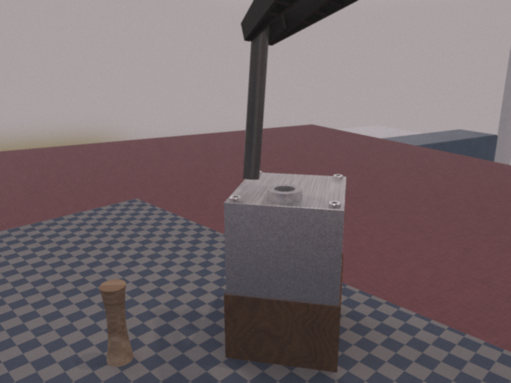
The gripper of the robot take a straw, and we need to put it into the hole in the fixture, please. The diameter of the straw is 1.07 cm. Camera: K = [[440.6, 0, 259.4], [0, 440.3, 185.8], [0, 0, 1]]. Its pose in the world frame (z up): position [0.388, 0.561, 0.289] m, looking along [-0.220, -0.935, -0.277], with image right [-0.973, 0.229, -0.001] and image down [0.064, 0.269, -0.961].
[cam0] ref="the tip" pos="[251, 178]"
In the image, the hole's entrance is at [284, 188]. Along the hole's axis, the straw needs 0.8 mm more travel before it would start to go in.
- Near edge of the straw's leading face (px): [250, 179]
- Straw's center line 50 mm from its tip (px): [256, 98]
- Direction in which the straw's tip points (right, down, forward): [-0.07, 0.98, 0.17]
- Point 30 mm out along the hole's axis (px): [285, 138]
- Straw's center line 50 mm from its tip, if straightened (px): [250, 98]
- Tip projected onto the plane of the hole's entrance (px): [251, 179]

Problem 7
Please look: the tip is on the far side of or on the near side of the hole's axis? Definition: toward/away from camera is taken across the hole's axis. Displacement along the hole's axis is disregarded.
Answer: Far side

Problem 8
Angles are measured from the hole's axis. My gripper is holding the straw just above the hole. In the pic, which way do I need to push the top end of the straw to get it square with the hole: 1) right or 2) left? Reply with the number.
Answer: 2

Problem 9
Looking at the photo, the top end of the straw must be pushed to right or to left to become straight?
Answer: left

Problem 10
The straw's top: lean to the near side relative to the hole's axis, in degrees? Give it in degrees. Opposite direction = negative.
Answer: -6

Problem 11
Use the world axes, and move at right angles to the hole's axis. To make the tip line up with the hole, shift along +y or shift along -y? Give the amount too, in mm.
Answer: +y, 25 mm

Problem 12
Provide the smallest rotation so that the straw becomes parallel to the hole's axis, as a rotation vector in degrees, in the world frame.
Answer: [-5, 5, 0]

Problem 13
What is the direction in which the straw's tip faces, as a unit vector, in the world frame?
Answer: [0.09, 0.09, -0.99]

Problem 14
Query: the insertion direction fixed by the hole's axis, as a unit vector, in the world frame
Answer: [0.00, 0.00, -1.00]
